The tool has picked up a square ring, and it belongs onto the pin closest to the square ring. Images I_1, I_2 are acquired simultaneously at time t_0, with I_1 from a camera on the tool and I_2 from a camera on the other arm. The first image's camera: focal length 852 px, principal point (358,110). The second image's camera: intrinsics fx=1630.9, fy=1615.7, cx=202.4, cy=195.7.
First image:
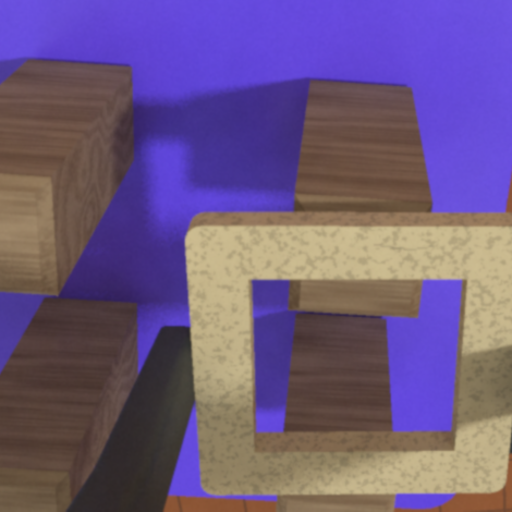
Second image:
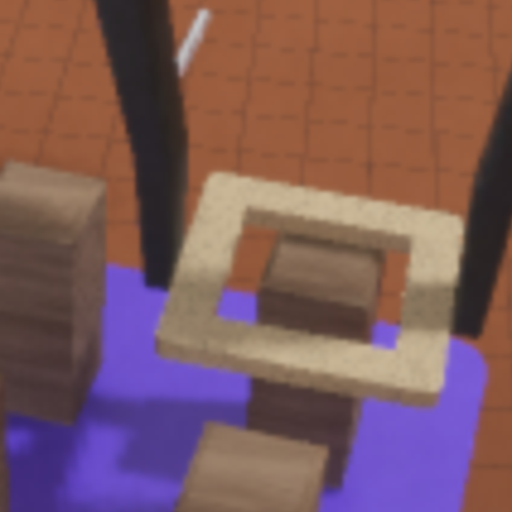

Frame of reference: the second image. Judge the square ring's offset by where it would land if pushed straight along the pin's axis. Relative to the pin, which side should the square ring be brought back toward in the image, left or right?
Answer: Right
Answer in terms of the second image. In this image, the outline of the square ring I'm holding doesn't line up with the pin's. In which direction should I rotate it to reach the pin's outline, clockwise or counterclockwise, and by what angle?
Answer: Clockwise, 4°.
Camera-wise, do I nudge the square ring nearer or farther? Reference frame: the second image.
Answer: farther
